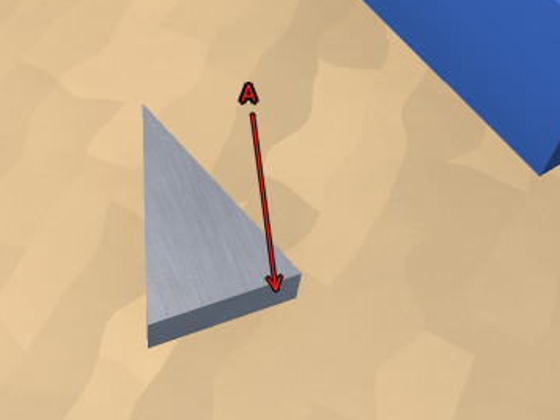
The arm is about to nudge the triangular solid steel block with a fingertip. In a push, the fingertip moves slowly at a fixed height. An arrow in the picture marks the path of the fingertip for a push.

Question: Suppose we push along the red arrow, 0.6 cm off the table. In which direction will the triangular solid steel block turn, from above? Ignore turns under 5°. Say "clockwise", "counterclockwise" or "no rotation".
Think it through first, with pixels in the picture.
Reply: The push goes from (252, 114) to (275, 289).
In the picture, it goes mostly down.
The center of mass is at (194, 240).
The push's line passes right of the center of mass.
Pushing down, right of the center of mass, turns it clockwise.
Answer: clockwise
